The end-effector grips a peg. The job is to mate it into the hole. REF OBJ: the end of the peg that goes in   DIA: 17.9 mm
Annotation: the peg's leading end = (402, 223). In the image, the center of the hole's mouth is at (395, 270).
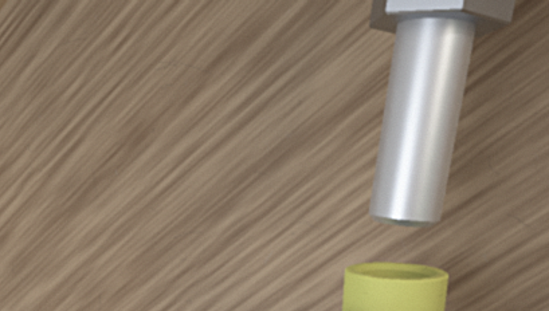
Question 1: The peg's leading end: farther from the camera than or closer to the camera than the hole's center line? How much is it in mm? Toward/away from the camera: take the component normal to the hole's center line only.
6 mm farther
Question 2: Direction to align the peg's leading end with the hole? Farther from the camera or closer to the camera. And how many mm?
6 mm closer
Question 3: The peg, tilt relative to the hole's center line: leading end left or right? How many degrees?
4.3° left
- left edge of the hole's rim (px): (359, 268)
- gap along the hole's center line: 11 mm
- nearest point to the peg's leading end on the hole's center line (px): (399, 225)
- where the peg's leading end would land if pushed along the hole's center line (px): (398, 266)
